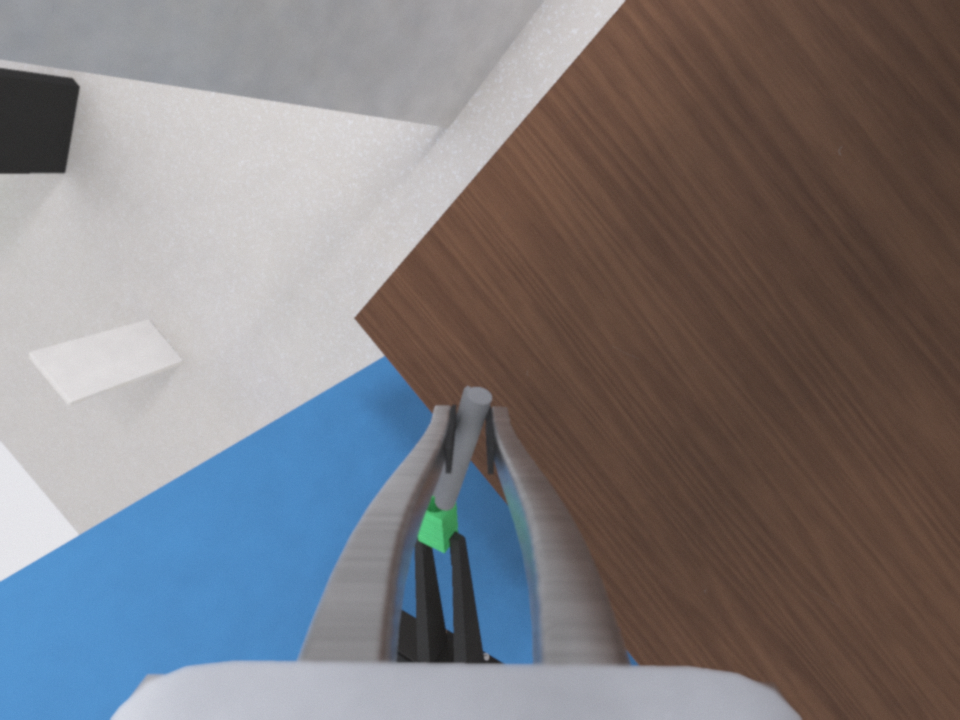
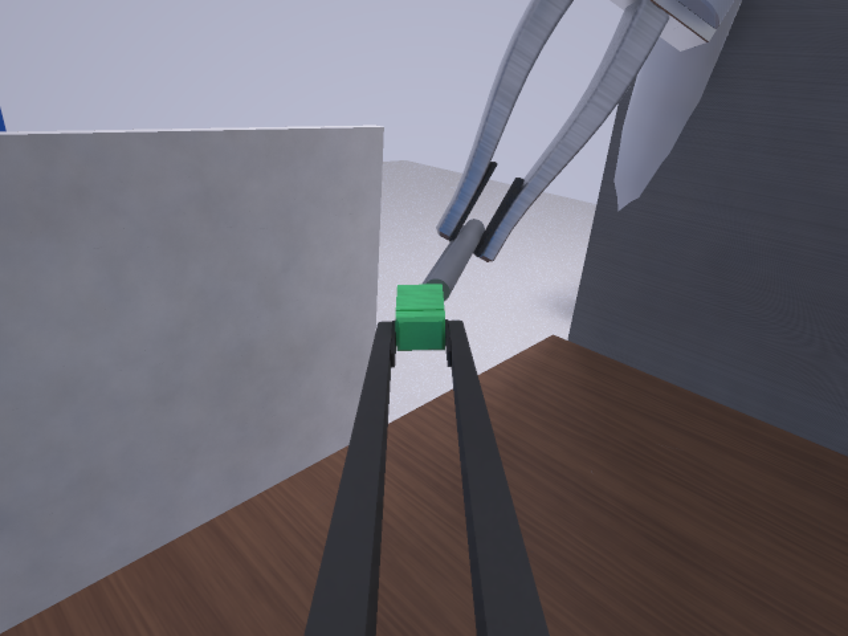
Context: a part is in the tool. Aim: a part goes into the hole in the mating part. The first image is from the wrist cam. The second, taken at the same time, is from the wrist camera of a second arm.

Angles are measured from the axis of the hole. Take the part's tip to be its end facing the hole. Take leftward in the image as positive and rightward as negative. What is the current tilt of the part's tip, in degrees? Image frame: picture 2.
17°

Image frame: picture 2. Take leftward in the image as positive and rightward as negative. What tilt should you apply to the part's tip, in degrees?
-17°

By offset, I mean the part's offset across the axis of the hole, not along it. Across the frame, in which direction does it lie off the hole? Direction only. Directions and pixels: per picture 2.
right

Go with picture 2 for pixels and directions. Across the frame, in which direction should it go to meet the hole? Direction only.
left

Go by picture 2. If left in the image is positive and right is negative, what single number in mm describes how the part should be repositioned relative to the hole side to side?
+7 mm
